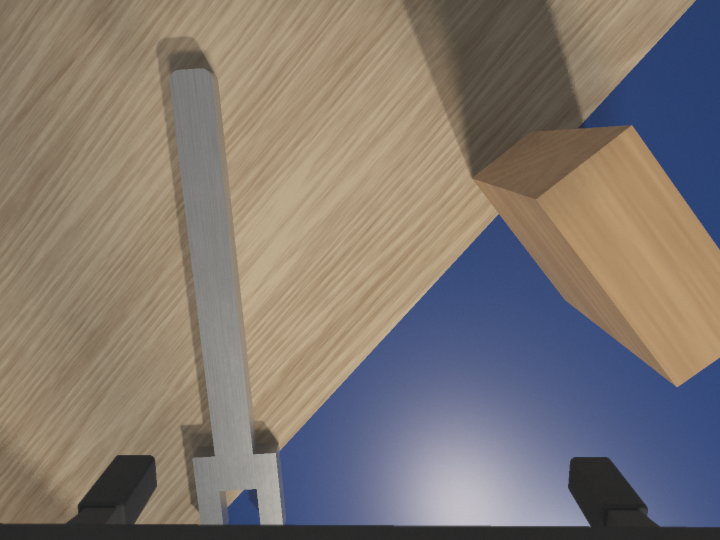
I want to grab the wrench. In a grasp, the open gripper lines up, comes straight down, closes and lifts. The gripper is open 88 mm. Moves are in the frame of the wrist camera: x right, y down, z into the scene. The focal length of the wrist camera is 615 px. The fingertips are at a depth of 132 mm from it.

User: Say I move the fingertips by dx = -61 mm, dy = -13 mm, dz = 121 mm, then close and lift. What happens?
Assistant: It's held firmly, and lifts cleanly.

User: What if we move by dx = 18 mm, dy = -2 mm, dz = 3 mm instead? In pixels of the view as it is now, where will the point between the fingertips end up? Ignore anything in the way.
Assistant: (442, 461)

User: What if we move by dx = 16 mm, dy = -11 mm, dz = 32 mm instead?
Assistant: (420, 391)

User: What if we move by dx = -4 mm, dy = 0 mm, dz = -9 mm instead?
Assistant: (343, 487)

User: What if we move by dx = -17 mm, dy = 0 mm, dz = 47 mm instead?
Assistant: (304, 419)

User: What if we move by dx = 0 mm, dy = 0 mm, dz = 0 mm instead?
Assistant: (362, 470)

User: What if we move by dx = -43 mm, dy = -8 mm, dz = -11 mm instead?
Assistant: (141, 451)

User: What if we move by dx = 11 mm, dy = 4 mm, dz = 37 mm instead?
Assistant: (401, 441)

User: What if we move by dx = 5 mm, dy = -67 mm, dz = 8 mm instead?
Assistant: (385, 167)
